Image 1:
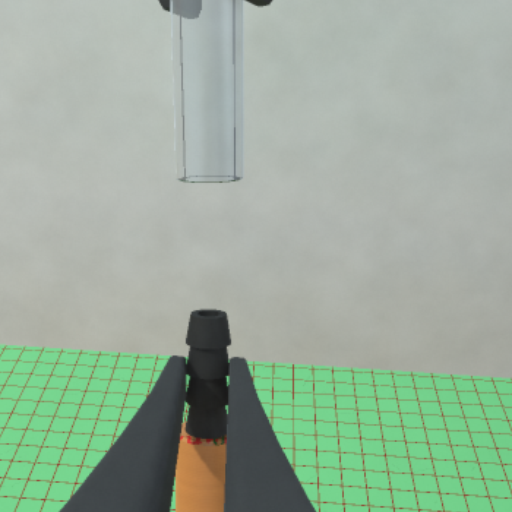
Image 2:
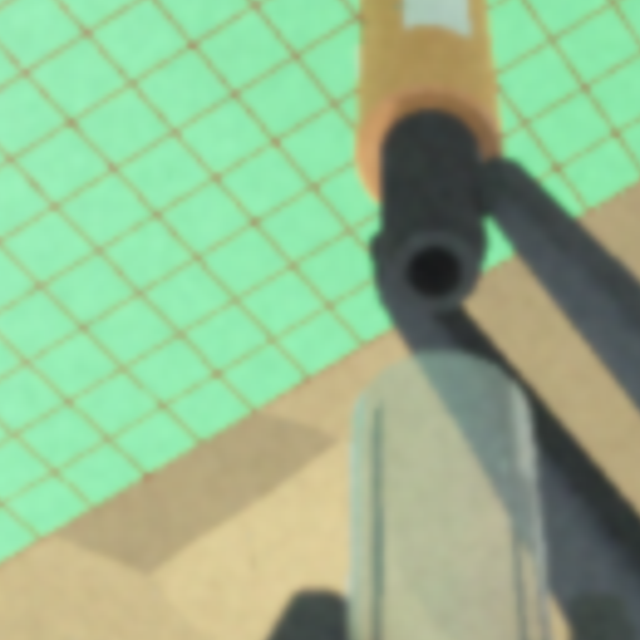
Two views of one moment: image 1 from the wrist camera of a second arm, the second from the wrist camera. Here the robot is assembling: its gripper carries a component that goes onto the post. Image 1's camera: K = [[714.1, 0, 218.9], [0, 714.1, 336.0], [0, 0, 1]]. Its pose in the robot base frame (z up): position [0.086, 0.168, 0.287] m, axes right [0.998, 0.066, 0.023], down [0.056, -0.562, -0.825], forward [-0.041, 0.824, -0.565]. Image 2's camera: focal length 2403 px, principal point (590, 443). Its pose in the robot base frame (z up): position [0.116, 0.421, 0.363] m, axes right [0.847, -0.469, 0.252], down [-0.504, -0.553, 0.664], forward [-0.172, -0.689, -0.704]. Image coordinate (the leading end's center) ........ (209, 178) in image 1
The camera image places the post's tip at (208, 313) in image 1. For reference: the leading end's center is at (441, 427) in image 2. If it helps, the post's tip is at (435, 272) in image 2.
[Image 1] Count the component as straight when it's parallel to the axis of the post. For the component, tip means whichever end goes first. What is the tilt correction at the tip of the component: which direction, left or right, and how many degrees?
Left, 2°
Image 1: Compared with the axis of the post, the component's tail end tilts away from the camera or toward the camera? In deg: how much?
Toward, 2°
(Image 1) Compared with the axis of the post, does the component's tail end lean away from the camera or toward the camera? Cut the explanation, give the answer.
Toward
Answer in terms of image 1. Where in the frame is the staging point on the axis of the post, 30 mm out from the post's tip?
(210, 167)
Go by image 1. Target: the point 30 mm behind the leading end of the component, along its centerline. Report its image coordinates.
(207, 14)
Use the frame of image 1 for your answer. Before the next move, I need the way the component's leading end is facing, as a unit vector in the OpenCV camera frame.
[0.01, 0.95, 0.33]
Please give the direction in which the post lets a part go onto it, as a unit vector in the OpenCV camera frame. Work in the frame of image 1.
[-0.02, 0.96, 0.29]
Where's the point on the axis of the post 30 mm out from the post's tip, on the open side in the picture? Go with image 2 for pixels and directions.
(442, 440)
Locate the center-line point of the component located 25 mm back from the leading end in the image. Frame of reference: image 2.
(449, 621)
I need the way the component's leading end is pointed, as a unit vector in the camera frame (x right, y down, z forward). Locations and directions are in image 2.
[-0.08, -0.52, 0.85]
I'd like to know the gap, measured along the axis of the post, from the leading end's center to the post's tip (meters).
0.028 m
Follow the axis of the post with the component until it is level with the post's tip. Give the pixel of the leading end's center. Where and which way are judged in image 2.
(434, 273)
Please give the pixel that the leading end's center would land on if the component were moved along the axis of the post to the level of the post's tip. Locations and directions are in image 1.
(208, 313)
